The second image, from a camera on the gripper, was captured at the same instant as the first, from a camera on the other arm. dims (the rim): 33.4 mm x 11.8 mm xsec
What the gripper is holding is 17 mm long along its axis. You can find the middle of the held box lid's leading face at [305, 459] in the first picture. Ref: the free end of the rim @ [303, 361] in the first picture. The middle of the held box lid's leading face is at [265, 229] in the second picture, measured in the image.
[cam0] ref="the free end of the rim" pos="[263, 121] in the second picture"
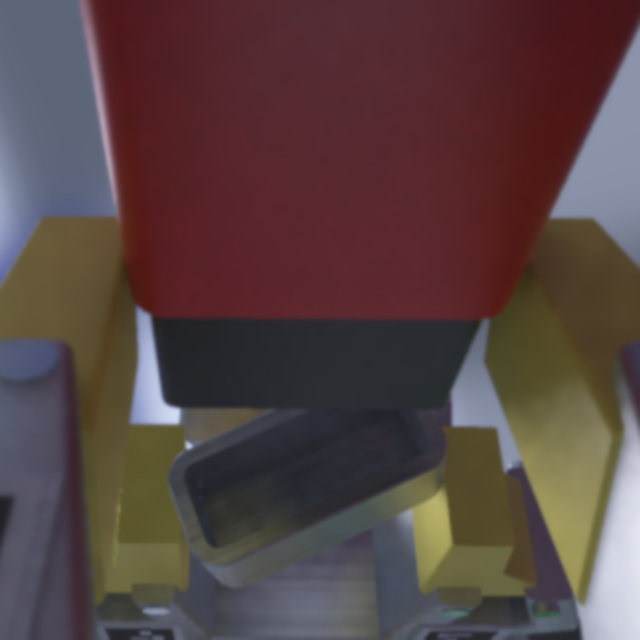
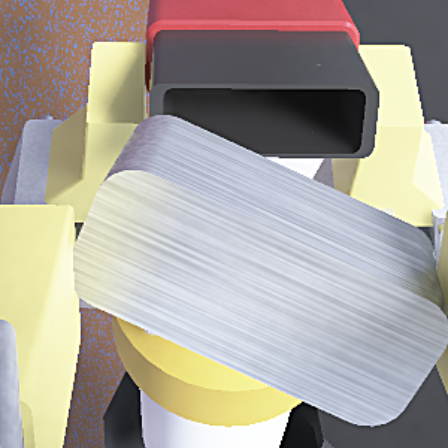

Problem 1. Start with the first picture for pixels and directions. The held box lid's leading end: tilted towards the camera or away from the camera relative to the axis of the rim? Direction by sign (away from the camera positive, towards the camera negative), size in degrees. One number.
-6
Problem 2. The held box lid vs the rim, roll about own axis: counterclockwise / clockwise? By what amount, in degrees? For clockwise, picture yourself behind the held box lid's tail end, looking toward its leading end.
clockwise, 22°
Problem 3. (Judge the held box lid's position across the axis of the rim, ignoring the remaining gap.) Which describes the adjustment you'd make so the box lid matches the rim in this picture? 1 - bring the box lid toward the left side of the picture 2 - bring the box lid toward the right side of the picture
1
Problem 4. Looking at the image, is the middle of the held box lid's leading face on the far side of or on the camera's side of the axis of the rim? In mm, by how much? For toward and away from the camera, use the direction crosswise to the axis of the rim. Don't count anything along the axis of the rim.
camera's side, 1.6 mm
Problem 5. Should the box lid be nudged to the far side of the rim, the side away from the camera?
Yes
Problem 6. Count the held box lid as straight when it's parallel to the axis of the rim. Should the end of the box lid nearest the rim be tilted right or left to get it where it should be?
right
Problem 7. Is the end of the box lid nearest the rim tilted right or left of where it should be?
left
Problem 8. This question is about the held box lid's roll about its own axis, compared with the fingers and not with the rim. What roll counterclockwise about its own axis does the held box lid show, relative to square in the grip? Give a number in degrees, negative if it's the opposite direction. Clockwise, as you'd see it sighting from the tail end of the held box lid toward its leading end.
-23
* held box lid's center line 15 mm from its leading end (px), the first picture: [314, 486]
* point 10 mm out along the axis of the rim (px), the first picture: [298, 395]
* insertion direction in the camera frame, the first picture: [0.00, -0.60, -0.80]
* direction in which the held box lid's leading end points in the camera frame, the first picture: [-0.16, -0.53, -0.83]
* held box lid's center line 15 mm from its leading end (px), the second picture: [255, 292]
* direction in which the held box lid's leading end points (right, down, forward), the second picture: [0.16, -0.38, 0.91]
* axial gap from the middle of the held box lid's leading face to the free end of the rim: 27.5 mm
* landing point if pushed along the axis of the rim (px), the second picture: [250, 133]
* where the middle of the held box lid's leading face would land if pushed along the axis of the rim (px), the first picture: [319, 377]
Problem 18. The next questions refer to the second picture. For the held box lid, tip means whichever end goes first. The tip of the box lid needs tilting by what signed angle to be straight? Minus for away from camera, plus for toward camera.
+6°
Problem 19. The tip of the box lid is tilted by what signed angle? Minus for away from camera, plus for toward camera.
-6°
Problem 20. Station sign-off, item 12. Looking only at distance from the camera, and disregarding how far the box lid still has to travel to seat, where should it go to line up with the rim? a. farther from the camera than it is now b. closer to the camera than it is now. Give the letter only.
b
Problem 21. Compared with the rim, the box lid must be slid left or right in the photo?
Right
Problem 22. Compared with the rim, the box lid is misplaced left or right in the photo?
Left
